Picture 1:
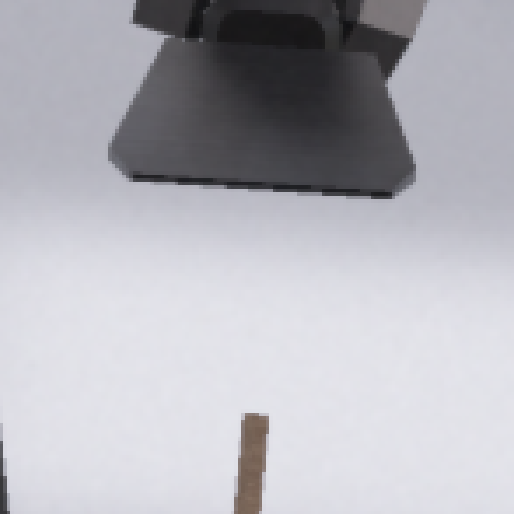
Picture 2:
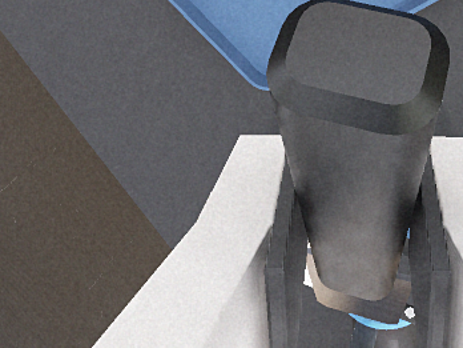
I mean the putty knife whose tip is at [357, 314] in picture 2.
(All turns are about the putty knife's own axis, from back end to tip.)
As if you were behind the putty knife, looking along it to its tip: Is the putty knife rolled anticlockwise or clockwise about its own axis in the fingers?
clockwise
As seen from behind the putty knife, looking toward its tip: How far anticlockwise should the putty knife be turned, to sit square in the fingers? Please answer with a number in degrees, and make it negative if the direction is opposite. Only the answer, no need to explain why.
14
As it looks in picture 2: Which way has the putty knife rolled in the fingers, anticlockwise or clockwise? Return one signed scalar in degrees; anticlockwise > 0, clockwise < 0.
-14
